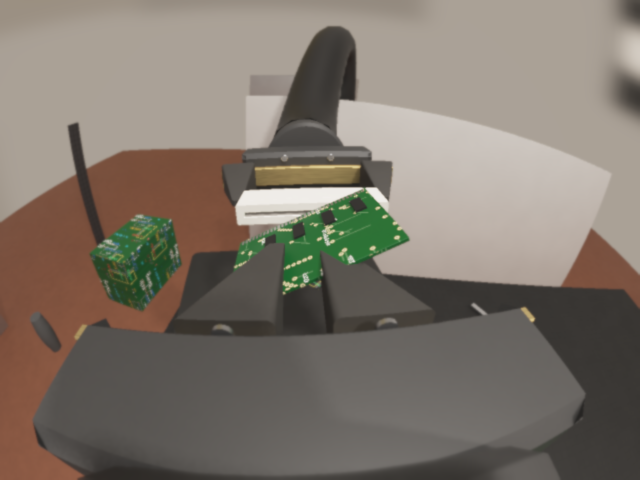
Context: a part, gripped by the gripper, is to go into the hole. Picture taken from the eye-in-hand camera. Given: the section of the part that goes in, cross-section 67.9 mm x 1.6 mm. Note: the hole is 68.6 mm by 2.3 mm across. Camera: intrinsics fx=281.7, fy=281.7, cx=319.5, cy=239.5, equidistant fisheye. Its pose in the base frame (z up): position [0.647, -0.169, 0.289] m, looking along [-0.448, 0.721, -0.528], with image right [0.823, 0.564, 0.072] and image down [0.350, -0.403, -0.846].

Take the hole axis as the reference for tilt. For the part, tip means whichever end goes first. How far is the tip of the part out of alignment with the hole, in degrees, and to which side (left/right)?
3 degrees, left

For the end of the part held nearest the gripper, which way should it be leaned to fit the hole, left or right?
left

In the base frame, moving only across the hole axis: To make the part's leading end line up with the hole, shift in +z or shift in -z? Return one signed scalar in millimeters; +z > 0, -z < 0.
1.5

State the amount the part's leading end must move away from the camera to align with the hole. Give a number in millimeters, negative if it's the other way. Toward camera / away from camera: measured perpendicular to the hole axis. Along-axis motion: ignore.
-0.7

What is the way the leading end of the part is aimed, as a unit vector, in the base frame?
[-0.66, 0.75, -0.08]

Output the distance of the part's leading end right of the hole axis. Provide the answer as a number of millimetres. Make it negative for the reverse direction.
-5.8

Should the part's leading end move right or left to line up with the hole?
right

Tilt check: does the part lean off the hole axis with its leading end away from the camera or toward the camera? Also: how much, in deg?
0 degrees

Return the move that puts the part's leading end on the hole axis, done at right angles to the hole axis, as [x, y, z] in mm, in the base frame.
[4.4, 3.6, 1.5]

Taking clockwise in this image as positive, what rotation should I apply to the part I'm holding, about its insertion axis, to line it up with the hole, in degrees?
+23°

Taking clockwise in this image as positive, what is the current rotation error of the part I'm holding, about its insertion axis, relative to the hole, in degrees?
-23°

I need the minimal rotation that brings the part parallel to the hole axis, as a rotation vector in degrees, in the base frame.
[0, 0, -3]

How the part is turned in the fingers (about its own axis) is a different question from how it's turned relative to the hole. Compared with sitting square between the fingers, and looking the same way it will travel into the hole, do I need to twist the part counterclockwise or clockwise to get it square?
clockwise

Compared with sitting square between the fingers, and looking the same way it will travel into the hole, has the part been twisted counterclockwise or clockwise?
counterclockwise
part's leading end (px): x=301, y=216
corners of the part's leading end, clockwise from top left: x=242, y=241, x=362, y=188, x=363, y=191, x=244, y=244
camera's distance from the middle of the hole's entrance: 13.9 cm
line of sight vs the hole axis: 22 degrees
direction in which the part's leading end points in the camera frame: [-0.13, -0.46, 0.88]
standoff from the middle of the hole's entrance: 1.9 mm
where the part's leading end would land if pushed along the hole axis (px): x=301, y=215
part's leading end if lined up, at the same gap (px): x=313, y=214
